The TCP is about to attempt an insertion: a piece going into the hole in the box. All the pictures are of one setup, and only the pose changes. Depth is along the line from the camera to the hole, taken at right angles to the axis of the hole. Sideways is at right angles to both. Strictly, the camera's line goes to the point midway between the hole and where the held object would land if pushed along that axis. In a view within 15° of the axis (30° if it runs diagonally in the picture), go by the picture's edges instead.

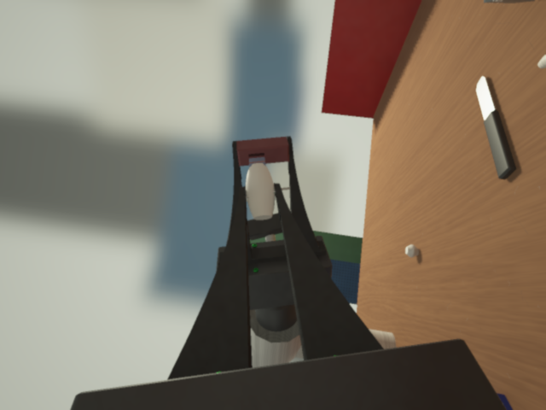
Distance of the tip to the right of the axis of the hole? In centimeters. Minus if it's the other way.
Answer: 0.0
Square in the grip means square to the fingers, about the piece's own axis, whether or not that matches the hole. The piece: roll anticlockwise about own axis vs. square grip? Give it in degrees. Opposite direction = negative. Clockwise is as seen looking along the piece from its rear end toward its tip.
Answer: 0
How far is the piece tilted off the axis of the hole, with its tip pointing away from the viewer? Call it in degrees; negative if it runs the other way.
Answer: 0
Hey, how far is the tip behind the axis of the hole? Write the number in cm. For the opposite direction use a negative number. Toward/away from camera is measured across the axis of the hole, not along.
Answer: 0.0
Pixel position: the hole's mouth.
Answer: (256, 154)
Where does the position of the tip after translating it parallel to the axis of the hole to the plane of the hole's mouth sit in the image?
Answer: (256, 154)
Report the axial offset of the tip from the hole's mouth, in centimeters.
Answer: 0.6 cm

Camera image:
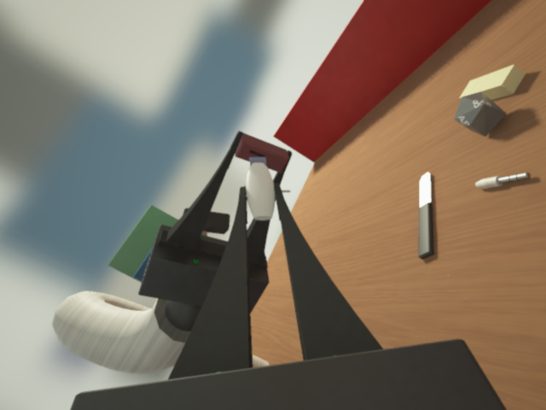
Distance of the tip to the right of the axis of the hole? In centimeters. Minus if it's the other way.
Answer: 0.0
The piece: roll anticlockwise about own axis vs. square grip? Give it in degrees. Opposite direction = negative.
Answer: -7
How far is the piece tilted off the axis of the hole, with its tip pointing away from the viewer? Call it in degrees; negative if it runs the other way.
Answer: -1
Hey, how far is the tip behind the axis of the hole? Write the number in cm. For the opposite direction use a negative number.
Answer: 0.0
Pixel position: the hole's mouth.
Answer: (257, 153)
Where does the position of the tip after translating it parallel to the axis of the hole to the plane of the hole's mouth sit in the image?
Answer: (257, 153)
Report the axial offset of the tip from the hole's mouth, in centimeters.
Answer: 0.7 cm

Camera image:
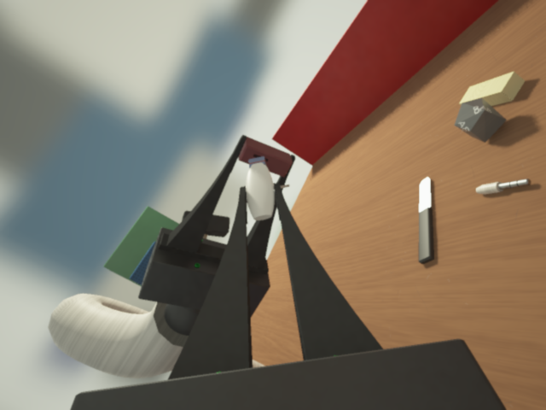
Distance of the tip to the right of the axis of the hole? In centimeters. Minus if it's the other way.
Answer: -0.3
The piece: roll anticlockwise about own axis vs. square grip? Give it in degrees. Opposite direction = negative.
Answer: 7
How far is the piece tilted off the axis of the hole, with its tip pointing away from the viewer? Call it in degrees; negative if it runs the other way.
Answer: 0
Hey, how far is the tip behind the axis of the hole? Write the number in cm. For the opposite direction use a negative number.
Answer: -0.2
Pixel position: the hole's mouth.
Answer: (260, 157)
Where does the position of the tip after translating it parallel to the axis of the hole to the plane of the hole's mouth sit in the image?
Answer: (256, 156)
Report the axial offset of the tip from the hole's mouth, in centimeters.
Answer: 0.4 cm

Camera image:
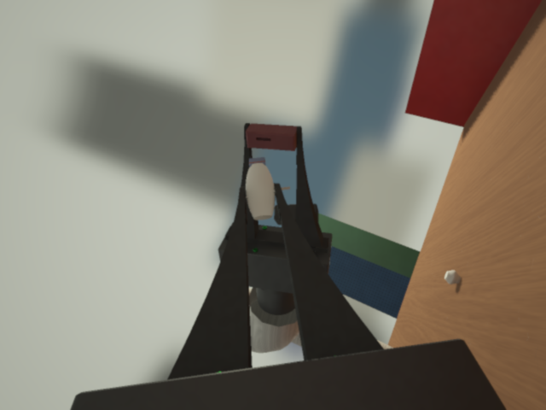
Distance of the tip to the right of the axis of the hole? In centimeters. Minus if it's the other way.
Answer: 0.3
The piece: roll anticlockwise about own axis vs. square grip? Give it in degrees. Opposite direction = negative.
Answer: 1
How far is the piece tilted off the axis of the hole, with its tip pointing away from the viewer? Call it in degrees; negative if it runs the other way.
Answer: 10
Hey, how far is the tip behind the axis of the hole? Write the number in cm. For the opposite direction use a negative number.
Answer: 0.5
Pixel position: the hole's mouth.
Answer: (263, 139)
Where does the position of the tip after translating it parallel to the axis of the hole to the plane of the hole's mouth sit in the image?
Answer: (264, 145)
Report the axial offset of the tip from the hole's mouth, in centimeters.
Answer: 2.1 cm

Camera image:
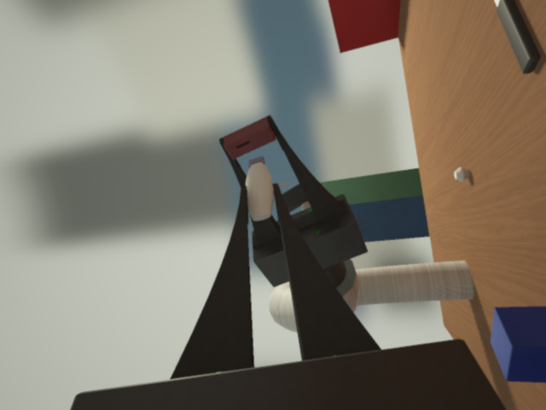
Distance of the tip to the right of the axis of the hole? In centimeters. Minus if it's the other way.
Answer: 0.9
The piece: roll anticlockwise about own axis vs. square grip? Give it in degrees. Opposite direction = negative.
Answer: 13
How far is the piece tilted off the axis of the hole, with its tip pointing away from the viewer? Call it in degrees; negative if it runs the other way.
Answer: 5
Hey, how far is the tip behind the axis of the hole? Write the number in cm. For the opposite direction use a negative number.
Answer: 0.1
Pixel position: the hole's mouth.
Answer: (243, 144)
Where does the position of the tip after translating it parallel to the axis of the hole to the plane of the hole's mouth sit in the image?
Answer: (254, 144)
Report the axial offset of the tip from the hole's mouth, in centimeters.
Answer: 2.1 cm

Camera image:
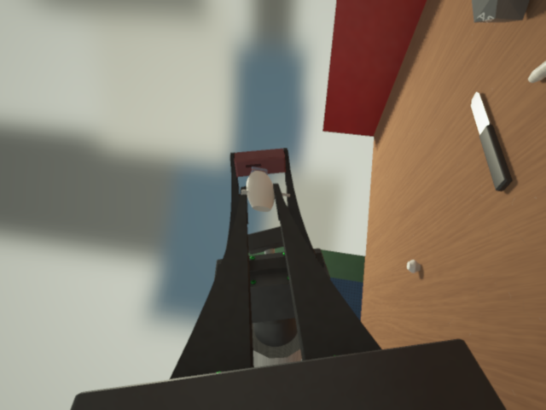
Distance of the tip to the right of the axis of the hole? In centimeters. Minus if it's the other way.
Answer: 0.4
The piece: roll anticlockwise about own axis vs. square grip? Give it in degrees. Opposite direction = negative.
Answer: -16
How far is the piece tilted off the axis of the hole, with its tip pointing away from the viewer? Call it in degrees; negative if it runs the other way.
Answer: 9
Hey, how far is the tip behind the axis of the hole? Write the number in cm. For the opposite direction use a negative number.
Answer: 0.0
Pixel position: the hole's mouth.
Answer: (253, 165)
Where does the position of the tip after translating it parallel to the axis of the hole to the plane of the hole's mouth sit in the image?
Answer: (258, 164)
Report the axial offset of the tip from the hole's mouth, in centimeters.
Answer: 0.7 cm

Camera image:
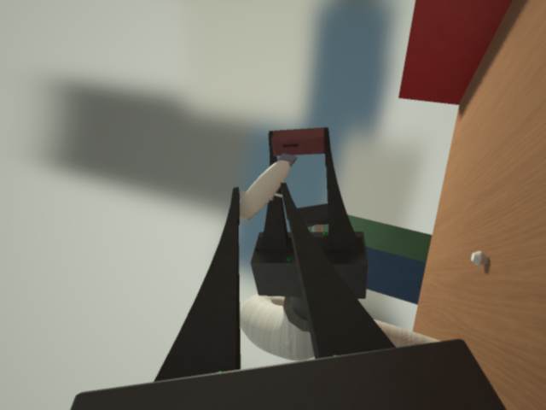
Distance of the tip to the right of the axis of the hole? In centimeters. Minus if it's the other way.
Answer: 0.1
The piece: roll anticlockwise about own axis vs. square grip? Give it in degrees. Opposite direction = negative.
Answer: 4
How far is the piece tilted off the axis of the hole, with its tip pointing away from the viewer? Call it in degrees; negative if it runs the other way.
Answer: -7
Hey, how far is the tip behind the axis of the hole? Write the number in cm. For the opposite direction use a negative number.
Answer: 0.1
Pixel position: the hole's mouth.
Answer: (290, 145)
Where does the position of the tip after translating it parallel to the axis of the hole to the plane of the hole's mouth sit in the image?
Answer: (291, 147)
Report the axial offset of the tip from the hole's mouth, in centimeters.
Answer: 1.3 cm

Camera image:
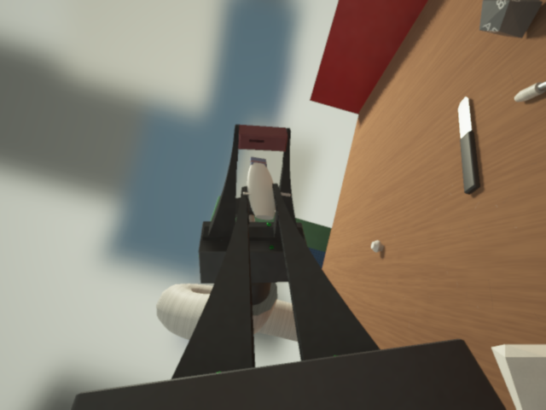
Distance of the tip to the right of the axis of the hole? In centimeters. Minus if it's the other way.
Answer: 0.0
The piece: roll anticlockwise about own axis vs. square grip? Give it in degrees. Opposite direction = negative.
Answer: -16
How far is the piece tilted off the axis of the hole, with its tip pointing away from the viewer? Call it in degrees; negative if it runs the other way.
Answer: 4
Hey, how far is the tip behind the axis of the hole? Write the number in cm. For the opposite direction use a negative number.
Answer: 0.0
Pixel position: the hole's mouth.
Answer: (256, 141)
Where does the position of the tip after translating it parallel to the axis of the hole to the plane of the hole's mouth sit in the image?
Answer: (256, 141)
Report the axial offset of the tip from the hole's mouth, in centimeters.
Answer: 2.6 cm
